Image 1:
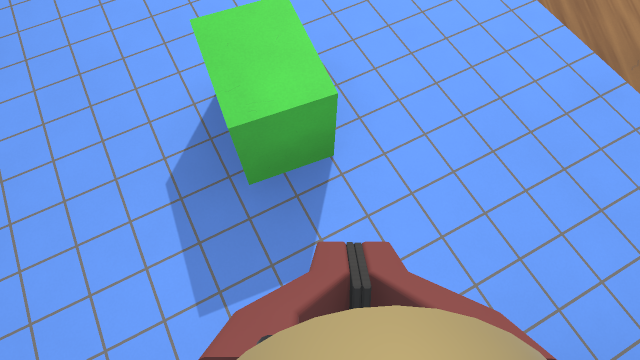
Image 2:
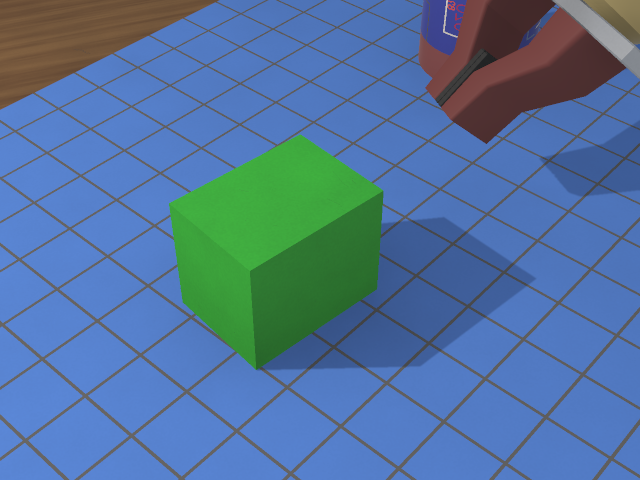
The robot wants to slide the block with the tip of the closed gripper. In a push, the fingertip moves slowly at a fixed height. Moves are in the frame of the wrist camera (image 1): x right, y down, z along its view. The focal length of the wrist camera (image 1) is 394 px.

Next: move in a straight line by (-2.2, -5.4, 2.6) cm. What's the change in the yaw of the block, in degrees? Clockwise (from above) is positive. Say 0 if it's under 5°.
0

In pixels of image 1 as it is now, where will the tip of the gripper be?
(287, 110)
